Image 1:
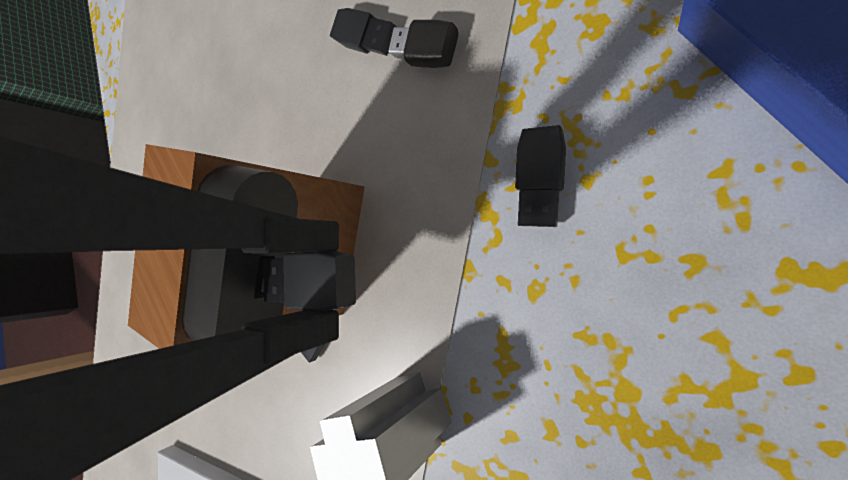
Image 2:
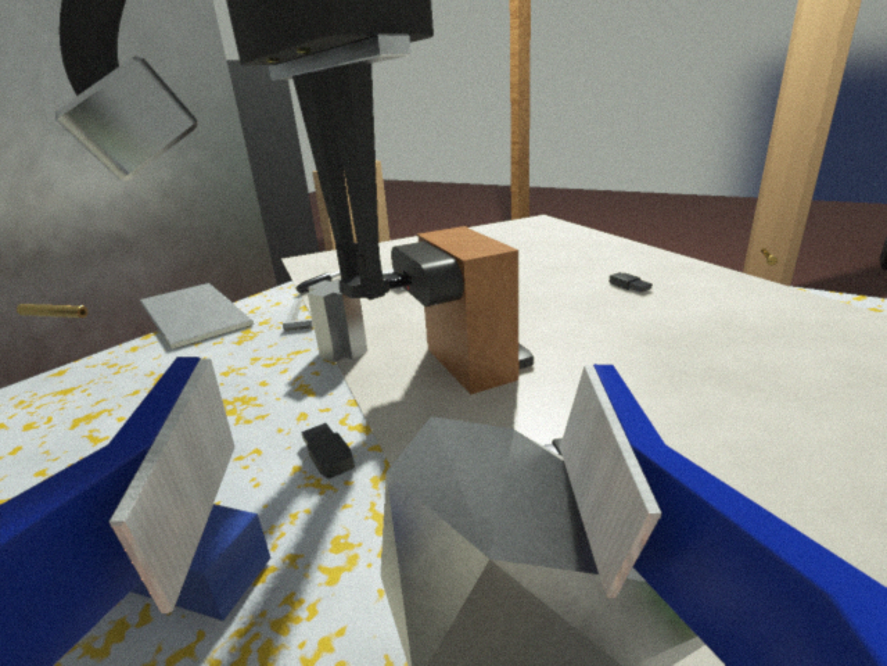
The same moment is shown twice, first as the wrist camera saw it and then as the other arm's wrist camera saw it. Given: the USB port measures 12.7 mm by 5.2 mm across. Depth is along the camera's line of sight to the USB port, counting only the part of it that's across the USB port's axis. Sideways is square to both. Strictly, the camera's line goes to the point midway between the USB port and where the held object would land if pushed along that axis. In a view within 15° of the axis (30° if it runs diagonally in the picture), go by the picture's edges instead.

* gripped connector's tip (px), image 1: (270, 279)
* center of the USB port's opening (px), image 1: (264, 277)
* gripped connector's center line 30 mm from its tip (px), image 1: (340, 280)
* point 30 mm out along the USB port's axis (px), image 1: (339, 307)
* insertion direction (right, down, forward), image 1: [-0.85, -0.21, 0.49]
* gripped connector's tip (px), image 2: (402, 278)
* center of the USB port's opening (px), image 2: (407, 277)
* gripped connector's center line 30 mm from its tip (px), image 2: (348, 288)
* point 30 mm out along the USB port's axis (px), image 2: (349, 289)
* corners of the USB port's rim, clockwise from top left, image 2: (402, 269), (411, 276), (412, 286), (404, 279)
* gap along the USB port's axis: 2.9 mm
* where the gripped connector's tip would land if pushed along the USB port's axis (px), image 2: (407, 277)
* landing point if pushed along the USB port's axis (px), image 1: (263, 277)
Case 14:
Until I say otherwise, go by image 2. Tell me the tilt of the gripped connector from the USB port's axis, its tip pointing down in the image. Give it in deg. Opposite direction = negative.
0
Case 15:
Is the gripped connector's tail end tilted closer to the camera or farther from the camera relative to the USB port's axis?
closer
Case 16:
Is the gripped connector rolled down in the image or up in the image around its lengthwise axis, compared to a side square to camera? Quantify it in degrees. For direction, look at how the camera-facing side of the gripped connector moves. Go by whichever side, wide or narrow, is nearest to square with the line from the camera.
down, 19°
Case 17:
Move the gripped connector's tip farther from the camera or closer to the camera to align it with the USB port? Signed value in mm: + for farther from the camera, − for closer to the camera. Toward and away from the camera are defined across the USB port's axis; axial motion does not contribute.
0.1
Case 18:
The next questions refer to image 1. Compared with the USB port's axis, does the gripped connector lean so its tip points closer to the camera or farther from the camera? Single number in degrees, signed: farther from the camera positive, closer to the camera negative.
11
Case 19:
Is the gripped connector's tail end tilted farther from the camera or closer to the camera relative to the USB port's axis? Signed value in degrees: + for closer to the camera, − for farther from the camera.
11
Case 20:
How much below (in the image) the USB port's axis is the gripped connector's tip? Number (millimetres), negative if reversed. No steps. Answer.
0.1
